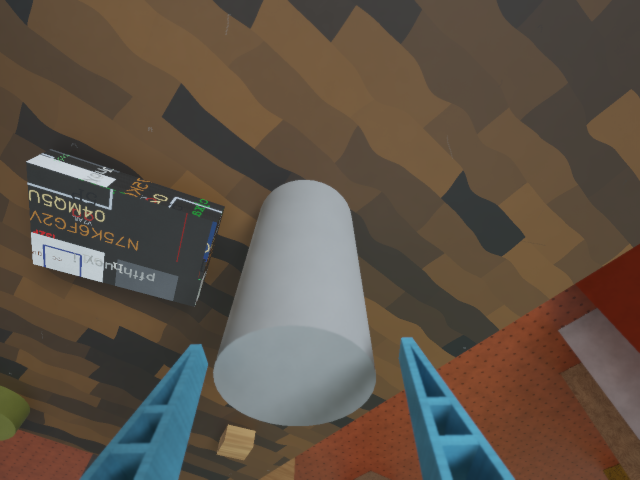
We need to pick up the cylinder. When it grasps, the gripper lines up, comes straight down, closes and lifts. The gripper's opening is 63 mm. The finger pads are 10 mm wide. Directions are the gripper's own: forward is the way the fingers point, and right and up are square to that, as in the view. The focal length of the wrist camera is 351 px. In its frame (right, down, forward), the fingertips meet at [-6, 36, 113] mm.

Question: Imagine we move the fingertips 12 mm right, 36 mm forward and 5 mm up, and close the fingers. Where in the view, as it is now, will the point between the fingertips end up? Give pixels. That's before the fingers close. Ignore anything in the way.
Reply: [334, 270]

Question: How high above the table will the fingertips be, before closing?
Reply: 79 mm

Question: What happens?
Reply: A finger hits the cylinder on the way in.
